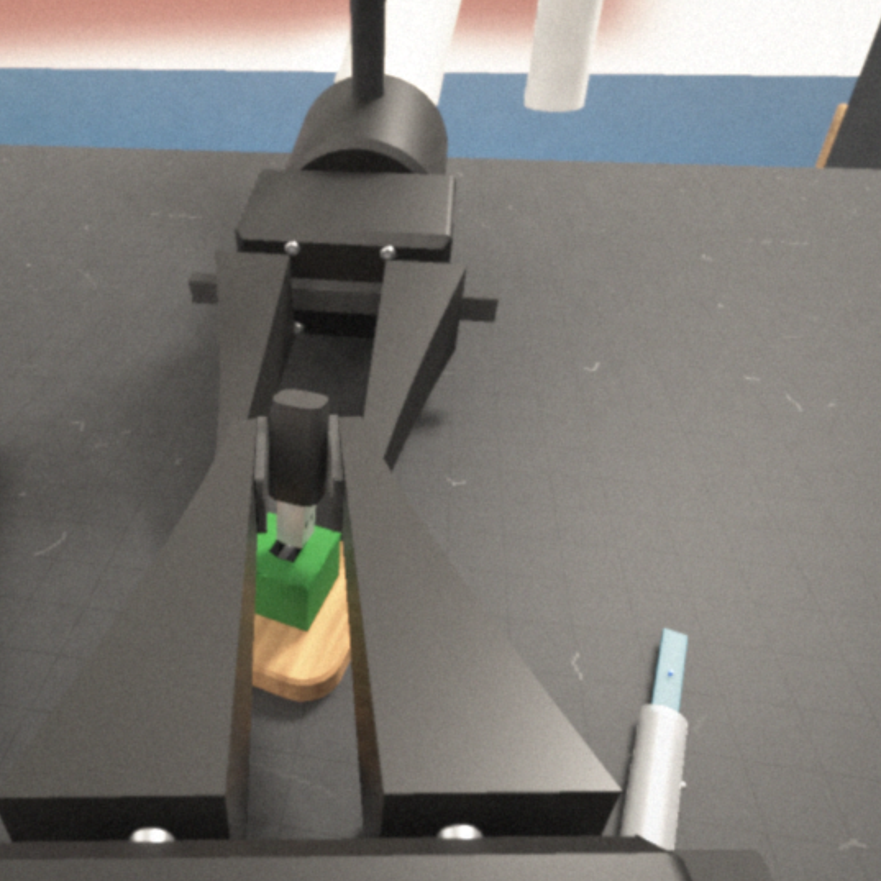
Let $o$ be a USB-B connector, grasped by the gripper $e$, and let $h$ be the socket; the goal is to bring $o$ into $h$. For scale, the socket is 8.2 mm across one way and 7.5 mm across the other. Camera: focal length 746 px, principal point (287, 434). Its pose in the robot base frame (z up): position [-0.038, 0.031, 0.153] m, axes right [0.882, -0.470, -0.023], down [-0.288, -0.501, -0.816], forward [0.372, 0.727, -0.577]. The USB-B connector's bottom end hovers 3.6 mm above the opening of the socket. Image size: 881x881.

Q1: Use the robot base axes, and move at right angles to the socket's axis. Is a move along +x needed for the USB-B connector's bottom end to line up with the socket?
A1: no
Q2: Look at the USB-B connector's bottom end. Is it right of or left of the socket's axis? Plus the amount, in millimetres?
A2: 2 mm right
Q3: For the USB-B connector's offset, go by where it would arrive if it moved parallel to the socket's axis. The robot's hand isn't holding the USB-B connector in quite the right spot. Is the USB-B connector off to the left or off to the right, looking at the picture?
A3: It's off to the right.
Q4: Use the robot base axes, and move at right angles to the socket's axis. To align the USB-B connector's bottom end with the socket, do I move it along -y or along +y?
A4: +y
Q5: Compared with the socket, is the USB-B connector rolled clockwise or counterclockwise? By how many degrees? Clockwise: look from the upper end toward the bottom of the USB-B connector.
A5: 2.1 deg counterclockwise
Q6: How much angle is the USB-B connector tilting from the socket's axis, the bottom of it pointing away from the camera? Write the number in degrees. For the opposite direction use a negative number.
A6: -10.1
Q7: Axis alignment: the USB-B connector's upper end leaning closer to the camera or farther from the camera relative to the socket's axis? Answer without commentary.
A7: farther
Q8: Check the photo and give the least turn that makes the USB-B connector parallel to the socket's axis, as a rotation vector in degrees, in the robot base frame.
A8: [7, -8, 0]
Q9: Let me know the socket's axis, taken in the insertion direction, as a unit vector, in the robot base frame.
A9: [0.00, 0.00, -1.00]
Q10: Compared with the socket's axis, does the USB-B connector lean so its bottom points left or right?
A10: left
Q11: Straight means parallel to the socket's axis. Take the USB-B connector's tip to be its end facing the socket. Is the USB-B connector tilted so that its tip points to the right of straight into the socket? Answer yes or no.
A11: no
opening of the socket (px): (286, 547)
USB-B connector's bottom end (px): (294, 537)
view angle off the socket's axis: 46.1 deg
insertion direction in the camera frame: [0.02, 0.82, 0.58]
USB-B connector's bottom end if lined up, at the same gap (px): (286, 537)
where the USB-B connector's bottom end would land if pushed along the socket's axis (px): (294, 547)
